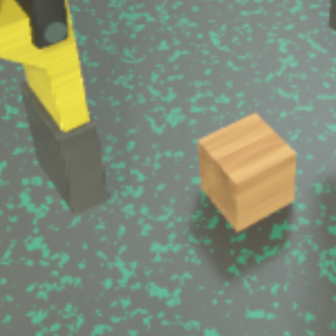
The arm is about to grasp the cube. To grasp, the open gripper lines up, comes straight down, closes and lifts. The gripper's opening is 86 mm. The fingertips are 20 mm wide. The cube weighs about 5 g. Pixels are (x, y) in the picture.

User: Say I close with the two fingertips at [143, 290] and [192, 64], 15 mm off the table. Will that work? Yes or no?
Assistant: No
